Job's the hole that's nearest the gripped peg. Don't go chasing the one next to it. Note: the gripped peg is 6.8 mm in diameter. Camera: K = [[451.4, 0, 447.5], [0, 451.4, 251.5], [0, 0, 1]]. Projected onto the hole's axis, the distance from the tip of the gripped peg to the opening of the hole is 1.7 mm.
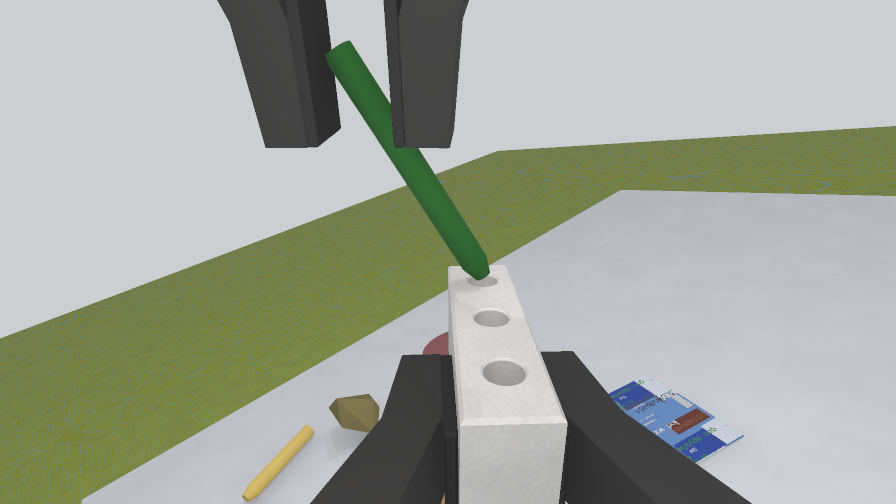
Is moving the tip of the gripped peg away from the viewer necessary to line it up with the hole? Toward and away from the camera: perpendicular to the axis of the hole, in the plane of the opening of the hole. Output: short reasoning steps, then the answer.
Tip at [483, 275], hole at [482, 279]
Gap along the axis ≈ 1.7 mm
Pushed straight in, it lands at [482, 281]
Its miss has a component of 2.1 px toward the viewer
Scale that way ≈ 1.67 px/mm
Offset = 2.1 / 1.67 = 1.3 mm
=> yes
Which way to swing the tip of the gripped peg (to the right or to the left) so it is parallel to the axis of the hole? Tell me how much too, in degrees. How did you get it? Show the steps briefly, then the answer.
Tip at [483, 275]
50 mm back along its center line: [366, 95]
If it were straight, that would be at [487, 57]
The difference has a component of 121.9 px to the left
At about 4.64 px/mm, that's 121.9 / 4.64 = 26.3 mm
Its back end leans asin(26.3 / 50) = 32° that way, so its tip points to the right
=> 32° left
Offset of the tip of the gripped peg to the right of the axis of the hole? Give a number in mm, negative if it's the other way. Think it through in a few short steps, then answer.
Tip at [483, 275], hole at [482, 279]
Gap along the axis ≈ 1.7 mm
Pushed straight in, it lands at [482, 281]
Its miss has a component of 0.5 px to the right
Scale that way ≈ 3.98 px/mm
Offset = 0.5 / 3.98 = 0.1 mm
=> 0.1
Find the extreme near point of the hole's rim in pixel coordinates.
[482, 286]
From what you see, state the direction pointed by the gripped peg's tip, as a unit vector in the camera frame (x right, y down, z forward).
[0.53, 0.80, 0.27]
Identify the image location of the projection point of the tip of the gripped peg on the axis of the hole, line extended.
[482, 273]
